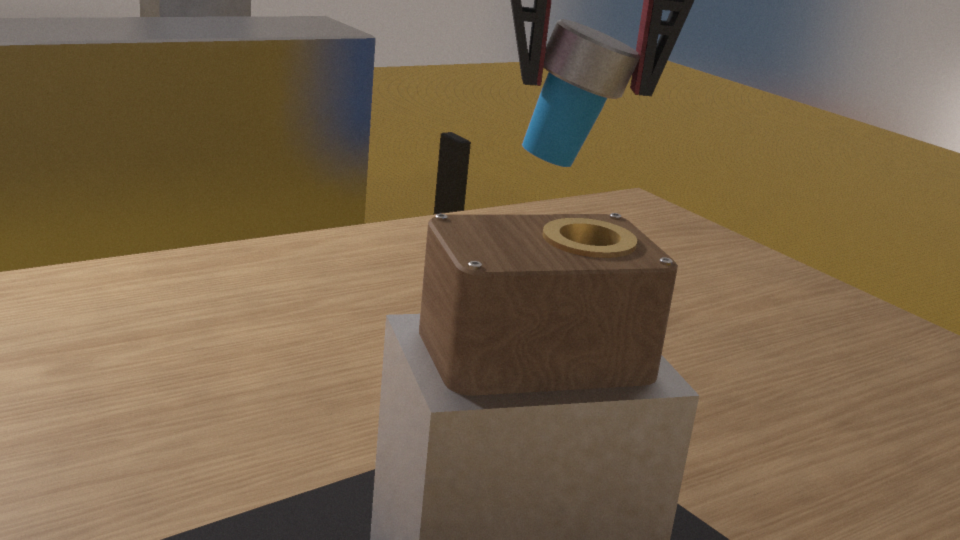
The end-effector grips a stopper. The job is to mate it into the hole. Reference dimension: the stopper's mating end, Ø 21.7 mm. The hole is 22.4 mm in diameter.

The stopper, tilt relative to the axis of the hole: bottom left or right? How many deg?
left, 16°
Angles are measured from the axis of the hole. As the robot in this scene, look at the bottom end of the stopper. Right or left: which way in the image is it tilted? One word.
left
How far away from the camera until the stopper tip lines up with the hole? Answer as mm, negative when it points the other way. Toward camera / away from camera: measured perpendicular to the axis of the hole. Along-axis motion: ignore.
+2.9
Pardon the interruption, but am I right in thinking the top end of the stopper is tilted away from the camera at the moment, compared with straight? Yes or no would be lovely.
Yes
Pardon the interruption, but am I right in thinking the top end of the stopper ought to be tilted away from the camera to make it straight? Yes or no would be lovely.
No
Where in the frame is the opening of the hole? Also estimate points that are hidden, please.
(590, 234)
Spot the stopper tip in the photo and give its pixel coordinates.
(546, 154)
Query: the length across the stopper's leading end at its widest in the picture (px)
53 px
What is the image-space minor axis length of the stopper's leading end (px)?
12 px
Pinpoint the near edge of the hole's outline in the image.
(589, 245)
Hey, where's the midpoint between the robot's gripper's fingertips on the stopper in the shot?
(586, 87)
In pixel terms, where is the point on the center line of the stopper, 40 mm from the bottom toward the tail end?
(594, 48)
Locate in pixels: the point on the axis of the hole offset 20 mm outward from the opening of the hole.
(598, 181)
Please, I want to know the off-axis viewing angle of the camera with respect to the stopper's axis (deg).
77°
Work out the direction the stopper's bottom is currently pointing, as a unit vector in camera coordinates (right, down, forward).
[-0.38, 0.86, 0.34]
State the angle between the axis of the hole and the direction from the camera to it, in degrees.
70°
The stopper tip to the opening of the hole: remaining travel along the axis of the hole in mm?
28.2 mm
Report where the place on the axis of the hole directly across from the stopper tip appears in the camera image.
(601, 159)
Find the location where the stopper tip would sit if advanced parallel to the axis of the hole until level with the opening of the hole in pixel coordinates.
(537, 230)
